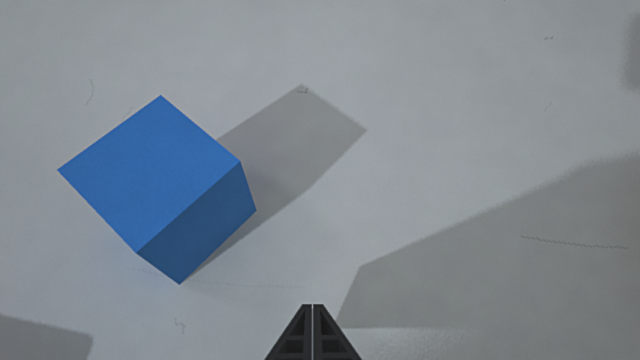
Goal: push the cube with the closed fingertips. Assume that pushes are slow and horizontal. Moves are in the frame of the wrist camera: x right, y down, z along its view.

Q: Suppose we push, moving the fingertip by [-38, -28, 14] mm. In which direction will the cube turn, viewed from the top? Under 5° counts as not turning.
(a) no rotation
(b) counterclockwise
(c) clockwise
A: a
